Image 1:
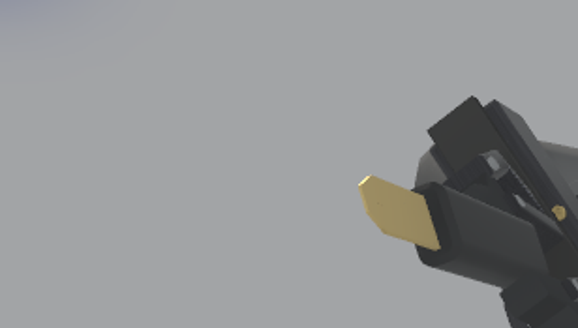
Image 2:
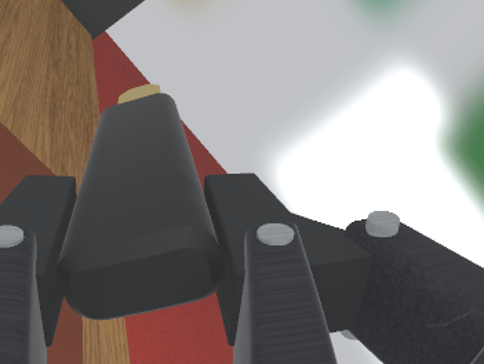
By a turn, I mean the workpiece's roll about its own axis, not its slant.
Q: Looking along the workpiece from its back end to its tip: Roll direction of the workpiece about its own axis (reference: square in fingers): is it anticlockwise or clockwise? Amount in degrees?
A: 16° anticlockwise

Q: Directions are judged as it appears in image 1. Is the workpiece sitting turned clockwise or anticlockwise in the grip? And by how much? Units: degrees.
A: 16° clockwise

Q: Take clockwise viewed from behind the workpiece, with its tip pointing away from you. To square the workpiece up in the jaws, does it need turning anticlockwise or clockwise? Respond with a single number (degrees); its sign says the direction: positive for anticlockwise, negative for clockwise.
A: -16

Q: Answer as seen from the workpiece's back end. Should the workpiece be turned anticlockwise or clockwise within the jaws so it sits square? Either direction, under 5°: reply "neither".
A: Clockwise

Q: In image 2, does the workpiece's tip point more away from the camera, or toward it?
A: Away
